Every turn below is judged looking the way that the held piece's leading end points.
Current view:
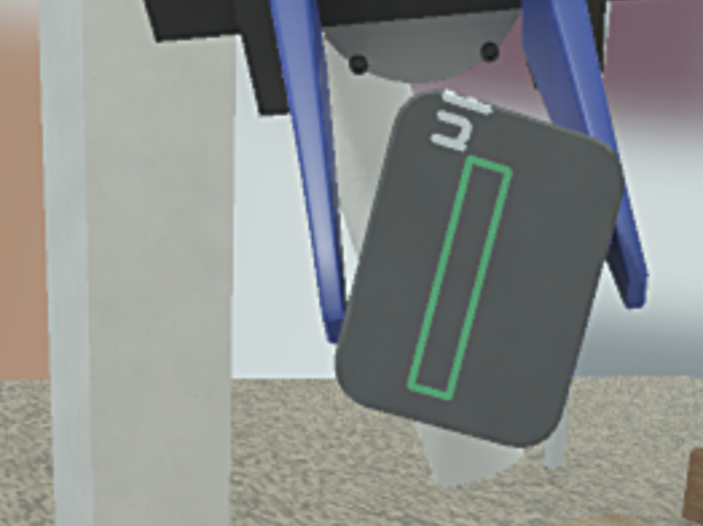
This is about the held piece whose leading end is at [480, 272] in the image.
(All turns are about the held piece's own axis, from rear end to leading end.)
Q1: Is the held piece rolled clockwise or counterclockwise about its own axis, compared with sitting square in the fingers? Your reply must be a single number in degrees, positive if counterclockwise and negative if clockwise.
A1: 22.8

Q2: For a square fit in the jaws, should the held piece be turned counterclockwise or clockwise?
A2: Clockwise
